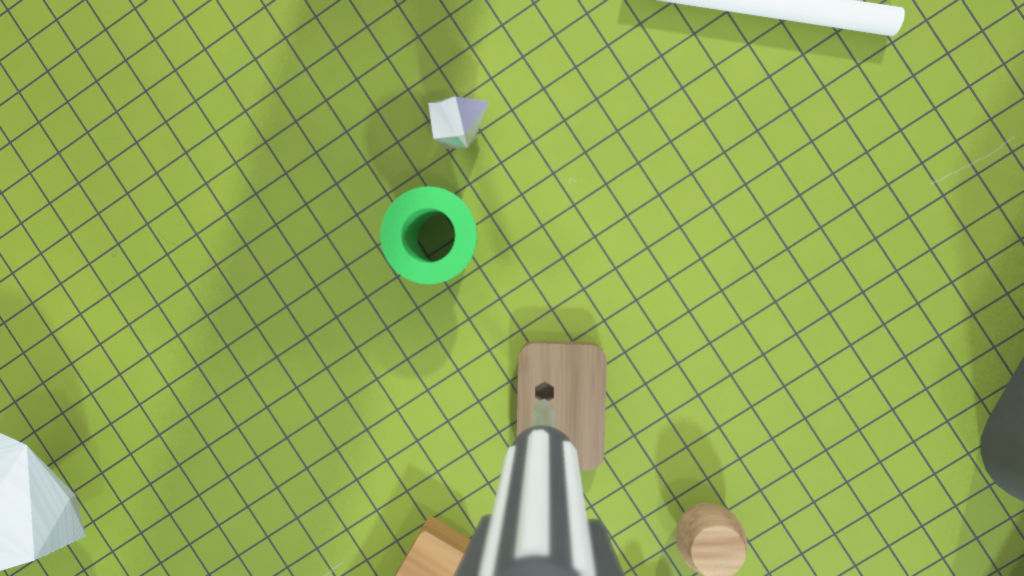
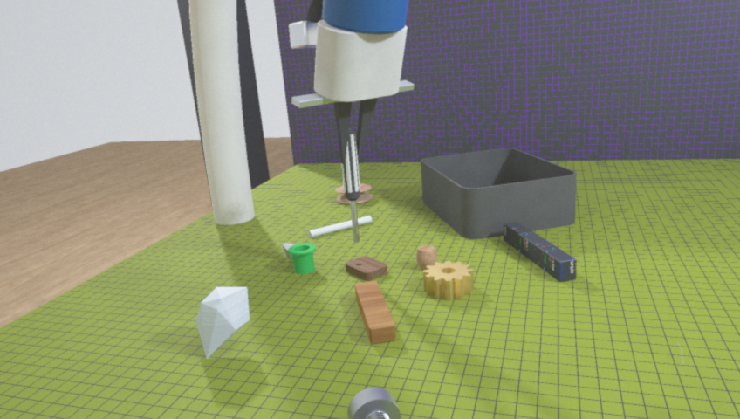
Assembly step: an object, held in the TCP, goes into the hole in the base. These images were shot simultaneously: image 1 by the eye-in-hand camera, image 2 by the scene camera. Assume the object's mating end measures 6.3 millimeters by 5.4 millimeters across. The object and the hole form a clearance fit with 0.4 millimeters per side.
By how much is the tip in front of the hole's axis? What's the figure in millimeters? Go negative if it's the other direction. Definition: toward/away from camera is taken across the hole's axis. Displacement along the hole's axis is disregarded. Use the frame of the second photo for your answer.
0.0
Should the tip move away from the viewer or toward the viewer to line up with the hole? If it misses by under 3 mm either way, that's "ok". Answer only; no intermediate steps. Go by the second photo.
ok
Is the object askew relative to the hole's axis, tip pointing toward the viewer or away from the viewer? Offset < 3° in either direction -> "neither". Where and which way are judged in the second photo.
neither
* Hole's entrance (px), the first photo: (544, 392)
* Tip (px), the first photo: (543, 409)
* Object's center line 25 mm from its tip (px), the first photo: (543, 431)
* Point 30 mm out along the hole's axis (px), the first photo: (543, 412)
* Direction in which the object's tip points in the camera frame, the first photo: [0.05, -0.04, 1.00]
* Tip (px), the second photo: (356, 241)
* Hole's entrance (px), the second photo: (358, 264)
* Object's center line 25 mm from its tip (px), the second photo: (354, 218)
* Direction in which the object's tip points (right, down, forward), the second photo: [0.08, 0.95, 0.30]
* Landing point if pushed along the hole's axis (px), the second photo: (358, 264)
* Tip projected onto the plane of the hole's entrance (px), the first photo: (544, 392)
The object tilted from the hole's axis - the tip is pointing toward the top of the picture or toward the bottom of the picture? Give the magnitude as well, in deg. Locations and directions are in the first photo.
0°
